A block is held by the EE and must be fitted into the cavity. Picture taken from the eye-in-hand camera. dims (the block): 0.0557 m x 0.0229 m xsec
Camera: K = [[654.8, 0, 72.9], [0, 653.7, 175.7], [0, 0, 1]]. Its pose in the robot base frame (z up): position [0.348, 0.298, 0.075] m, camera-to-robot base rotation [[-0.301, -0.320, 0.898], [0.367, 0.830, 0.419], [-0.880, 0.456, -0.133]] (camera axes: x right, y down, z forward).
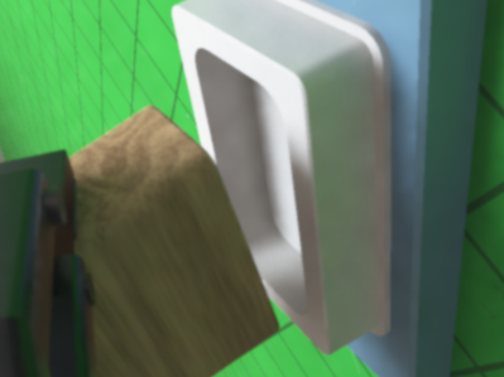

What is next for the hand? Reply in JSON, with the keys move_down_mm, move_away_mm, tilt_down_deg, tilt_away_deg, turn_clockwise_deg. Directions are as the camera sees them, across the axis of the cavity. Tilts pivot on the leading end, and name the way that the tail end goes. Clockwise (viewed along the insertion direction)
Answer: {"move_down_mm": -2.7, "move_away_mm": 2.7, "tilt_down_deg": -5, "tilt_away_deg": -6, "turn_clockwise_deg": 0}
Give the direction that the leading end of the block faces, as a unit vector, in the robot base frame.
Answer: [-0.03, -0.13, -0.99]
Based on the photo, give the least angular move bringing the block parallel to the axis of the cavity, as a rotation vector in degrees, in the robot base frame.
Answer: [7, -2, 0]
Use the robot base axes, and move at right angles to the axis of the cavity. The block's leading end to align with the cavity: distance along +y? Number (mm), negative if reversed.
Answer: -1
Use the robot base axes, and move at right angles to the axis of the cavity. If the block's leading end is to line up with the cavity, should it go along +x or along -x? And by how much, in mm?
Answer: 4 mm +x
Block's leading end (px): [220, 223]
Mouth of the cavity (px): [252, 190]
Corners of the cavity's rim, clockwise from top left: [189, 37], [281, 96], [310, 327], [234, 250]
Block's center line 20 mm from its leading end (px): [138, 279]
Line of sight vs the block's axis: 79°
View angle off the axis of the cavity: 69°
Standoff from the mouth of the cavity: 10 mm
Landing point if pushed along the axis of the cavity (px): [264, 199]
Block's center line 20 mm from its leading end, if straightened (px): [134, 270]
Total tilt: 8°
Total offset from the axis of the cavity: 4 mm
